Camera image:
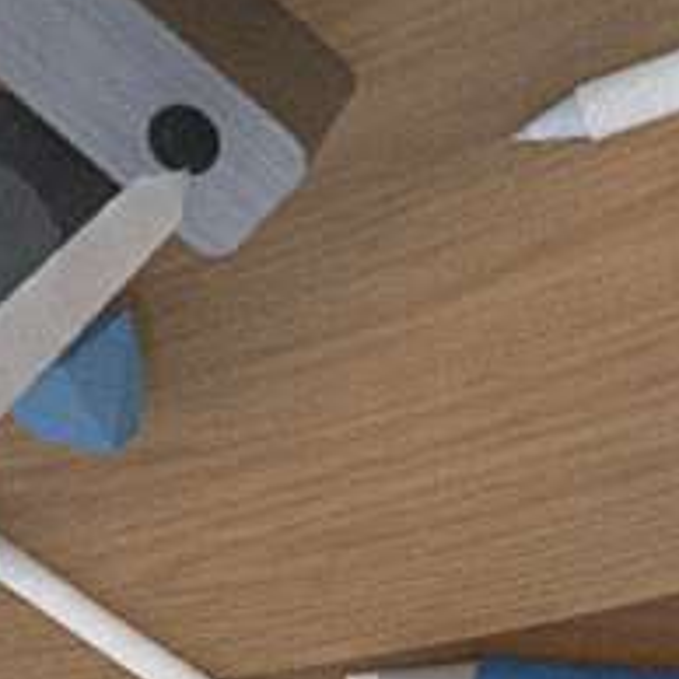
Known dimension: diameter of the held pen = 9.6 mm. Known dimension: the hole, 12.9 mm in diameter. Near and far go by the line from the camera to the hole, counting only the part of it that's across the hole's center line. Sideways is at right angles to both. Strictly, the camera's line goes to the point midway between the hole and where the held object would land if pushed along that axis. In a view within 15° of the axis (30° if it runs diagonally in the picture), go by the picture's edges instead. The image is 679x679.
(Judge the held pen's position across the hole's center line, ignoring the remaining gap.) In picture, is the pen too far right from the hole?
Yes

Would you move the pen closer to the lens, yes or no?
Yes

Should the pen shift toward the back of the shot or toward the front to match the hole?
Toward the front

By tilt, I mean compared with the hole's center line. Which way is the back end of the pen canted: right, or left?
It's canted left.
